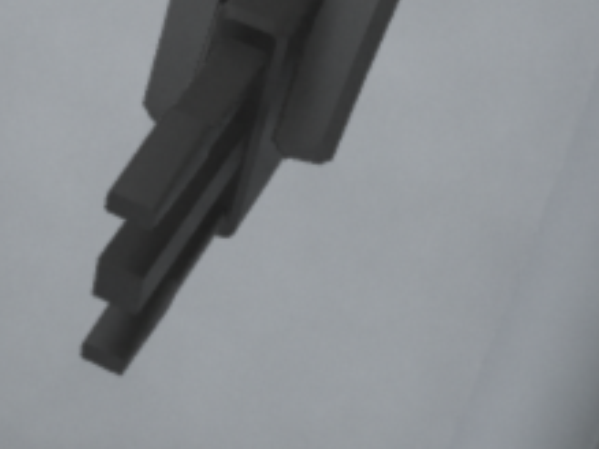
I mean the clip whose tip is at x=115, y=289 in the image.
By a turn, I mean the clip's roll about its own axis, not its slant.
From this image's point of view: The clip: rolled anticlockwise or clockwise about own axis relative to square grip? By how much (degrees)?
13° clockwise
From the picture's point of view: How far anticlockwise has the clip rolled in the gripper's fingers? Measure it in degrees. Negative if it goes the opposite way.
-13
